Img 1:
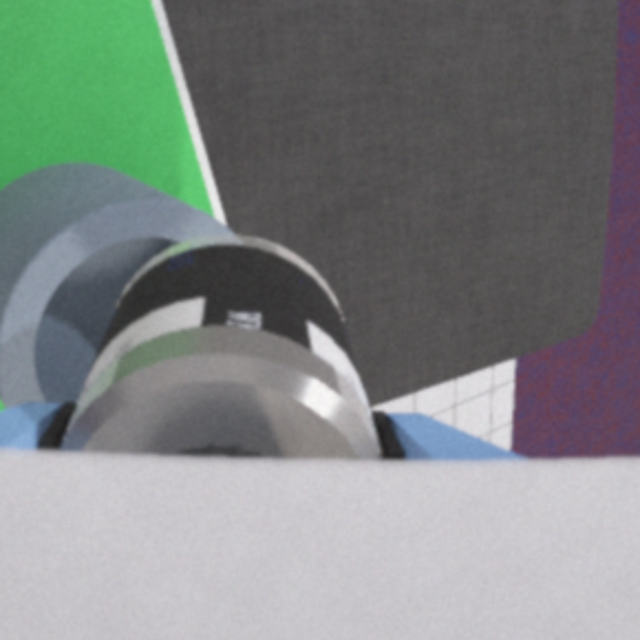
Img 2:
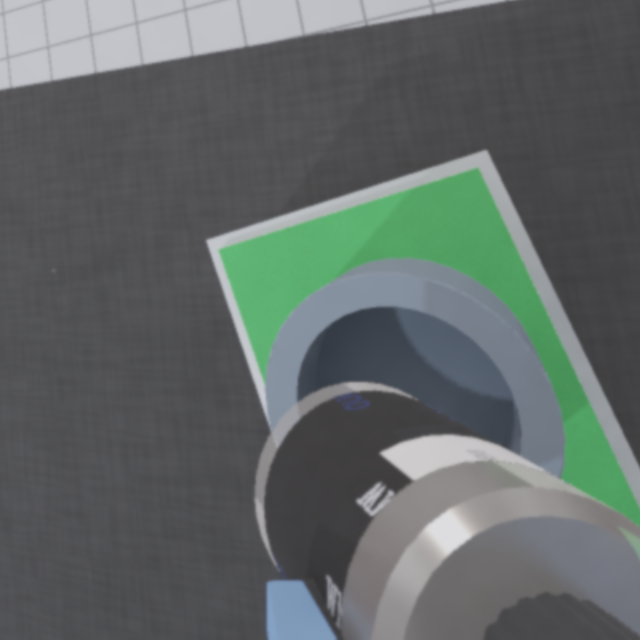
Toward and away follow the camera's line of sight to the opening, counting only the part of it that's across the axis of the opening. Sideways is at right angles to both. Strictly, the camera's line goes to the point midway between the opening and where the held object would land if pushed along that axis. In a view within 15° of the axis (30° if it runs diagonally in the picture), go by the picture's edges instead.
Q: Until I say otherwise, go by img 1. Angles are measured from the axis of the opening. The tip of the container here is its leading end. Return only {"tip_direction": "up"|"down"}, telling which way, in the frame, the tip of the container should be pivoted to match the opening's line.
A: {"tip_direction": "down"}
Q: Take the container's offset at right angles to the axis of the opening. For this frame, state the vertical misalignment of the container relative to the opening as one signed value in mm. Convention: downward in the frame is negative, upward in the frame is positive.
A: +9.0 mm
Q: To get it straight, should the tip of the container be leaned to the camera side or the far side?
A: Lean it 22° to the camera side.
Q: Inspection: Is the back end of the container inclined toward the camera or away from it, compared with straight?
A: The back end is inclined 22° toward the camera.
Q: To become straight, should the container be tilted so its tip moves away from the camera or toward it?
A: It should be tilted so its tip moves toward the camera.
